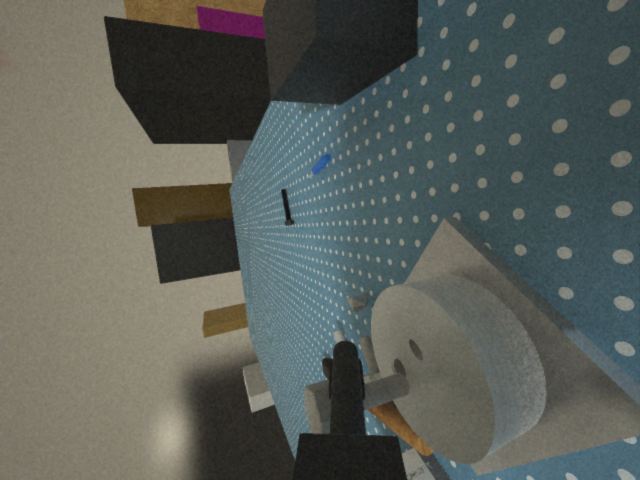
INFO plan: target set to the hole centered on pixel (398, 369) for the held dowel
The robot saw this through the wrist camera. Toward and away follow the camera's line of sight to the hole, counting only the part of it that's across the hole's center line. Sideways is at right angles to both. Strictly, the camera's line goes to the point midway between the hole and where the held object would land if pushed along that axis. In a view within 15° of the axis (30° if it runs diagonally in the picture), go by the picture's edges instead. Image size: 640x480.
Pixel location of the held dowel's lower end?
x=404, y=383
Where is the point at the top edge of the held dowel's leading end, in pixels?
x=400, y=374
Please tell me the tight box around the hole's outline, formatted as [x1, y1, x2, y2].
[392, 359, 404, 379]
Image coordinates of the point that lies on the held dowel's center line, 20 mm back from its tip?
x=366, y=396
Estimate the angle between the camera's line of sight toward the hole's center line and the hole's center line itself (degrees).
60 degrees
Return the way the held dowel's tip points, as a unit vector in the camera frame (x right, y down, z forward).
[0.93, -0.08, 0.37]
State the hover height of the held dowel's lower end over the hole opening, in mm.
3.9 mm
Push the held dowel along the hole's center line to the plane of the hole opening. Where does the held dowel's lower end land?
x=410, y=380
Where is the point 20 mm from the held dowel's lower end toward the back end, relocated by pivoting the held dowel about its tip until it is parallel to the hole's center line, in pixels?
x=367, y=398
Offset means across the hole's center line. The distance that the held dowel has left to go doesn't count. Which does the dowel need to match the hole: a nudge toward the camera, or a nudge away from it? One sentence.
It needs a nudge away from the camera.
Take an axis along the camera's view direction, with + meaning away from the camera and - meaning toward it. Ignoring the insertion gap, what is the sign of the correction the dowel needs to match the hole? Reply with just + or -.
+
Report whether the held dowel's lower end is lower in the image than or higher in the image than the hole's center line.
Lower
